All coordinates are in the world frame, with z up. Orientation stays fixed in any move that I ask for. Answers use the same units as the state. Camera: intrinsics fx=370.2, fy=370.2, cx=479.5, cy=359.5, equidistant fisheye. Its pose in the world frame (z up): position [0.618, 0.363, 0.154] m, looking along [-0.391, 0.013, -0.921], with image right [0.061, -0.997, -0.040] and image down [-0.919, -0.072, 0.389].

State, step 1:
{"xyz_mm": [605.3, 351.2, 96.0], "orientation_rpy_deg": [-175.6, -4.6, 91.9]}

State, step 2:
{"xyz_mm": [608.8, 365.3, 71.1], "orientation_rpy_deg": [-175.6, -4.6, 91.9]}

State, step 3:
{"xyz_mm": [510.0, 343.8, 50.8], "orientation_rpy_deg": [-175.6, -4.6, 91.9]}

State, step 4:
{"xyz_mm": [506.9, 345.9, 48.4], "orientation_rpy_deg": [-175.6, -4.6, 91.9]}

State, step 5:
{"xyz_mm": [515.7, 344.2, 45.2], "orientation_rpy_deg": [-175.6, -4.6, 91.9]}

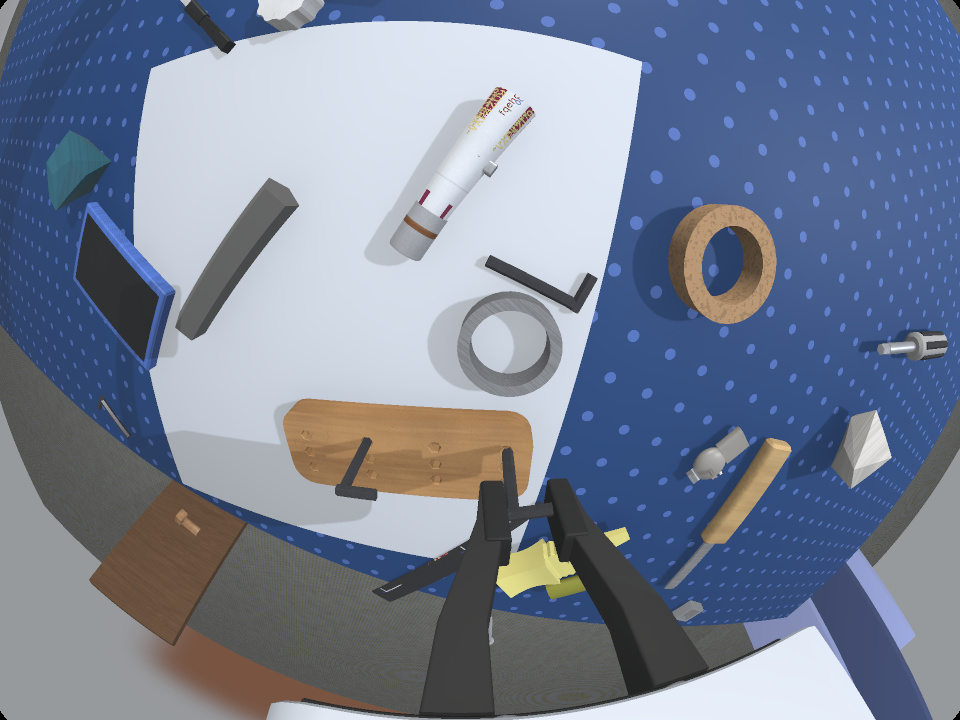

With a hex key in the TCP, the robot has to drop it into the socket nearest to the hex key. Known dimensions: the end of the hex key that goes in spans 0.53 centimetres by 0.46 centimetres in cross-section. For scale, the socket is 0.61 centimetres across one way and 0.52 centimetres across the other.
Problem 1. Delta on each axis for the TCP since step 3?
[5.7, 0.4, -5.6]
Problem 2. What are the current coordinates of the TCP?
[515.7, 344.2, 45.2]
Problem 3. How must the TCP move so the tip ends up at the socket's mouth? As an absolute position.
[513.1, 344.5, 41.2]
